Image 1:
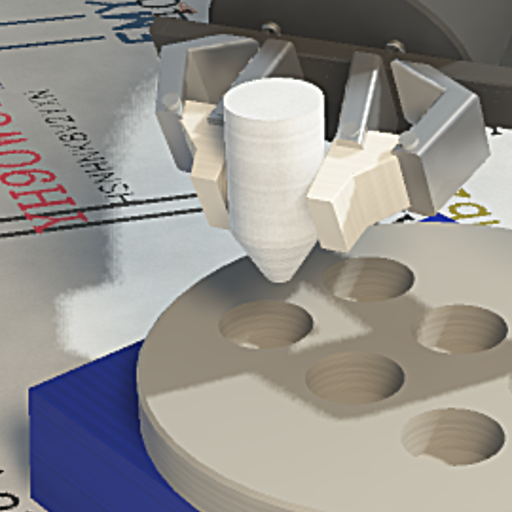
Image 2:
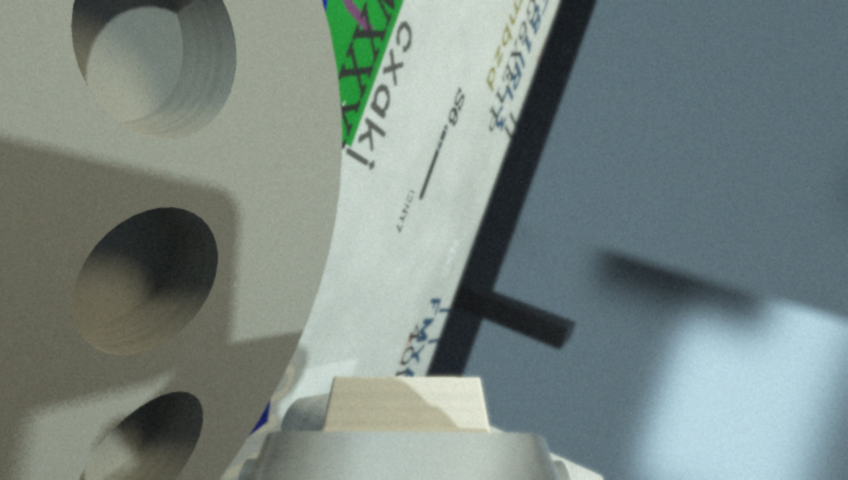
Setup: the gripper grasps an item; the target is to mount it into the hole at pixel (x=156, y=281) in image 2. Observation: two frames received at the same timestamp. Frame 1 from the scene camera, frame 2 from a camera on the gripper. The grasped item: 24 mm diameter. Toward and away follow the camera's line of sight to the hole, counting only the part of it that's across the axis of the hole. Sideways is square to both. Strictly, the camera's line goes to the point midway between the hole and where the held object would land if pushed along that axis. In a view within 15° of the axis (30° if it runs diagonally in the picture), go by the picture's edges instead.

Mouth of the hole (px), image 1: (354, 377)
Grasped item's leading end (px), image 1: (279, 276)
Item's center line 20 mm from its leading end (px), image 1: (276, 205)
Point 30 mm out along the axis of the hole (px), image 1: (353, 274)
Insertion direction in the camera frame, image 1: [0.06, 0.84, 0.53]
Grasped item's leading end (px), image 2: (292, 415)
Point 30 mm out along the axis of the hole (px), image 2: (305, 349)
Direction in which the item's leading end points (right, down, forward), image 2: [-0.90, -0.29, 0.33]
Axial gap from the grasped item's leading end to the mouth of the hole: 25 mm
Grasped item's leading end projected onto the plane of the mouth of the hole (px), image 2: (190, 361)
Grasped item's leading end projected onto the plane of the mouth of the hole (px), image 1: (282, 359)
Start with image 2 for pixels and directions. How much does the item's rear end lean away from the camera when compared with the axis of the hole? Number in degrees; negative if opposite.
0.0
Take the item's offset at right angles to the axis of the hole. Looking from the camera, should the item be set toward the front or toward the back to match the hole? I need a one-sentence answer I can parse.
It should be set toward the front.
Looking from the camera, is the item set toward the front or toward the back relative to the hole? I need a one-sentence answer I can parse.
It is set toward the back.
